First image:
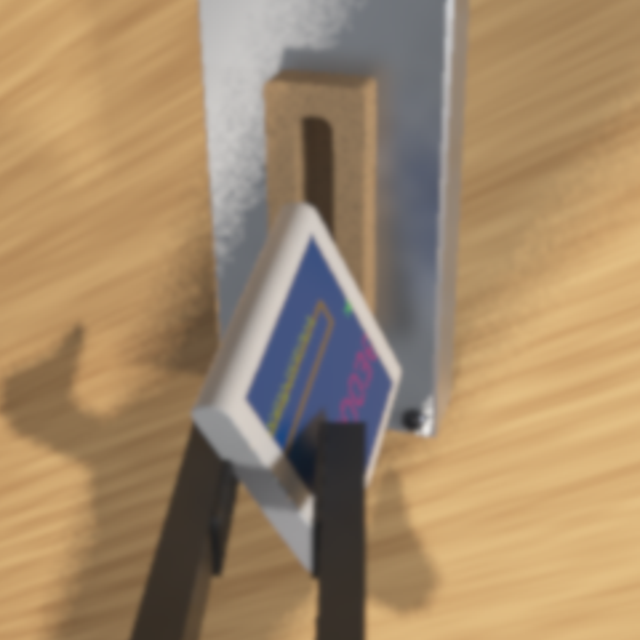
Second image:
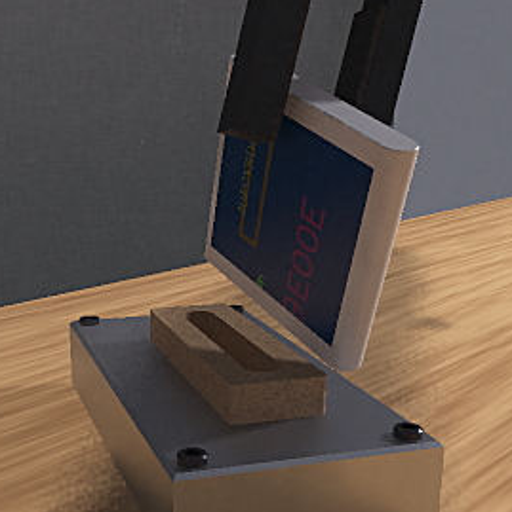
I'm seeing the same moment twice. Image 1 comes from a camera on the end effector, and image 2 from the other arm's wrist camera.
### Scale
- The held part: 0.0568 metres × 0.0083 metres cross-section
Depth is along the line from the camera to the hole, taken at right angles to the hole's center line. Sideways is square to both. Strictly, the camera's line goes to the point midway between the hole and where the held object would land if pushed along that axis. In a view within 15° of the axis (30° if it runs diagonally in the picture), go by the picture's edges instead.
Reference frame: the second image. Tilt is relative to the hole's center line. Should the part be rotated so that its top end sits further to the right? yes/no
no

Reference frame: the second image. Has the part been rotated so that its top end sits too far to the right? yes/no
yes

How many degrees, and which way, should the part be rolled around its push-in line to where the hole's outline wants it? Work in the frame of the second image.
17° clockwise.

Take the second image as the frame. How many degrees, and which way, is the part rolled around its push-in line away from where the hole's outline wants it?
17° counterclockwise.

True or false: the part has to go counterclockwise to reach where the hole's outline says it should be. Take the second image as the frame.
False.

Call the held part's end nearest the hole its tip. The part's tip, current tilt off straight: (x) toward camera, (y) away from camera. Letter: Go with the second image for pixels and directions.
y

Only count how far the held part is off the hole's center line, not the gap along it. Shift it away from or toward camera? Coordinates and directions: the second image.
Away

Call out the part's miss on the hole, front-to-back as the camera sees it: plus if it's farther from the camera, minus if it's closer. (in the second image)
-5.1 mm

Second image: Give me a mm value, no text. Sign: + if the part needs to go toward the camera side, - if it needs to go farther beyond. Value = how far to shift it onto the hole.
-5.1

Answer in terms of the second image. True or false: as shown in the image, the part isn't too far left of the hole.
True

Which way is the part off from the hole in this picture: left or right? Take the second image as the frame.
right

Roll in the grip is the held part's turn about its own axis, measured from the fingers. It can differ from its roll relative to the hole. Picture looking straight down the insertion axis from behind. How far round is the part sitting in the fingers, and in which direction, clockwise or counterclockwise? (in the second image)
23° counterclockwise

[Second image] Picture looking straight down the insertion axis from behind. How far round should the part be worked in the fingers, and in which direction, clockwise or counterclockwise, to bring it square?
23° clockwise

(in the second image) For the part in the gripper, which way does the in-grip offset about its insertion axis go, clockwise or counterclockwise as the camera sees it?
counterclockwise
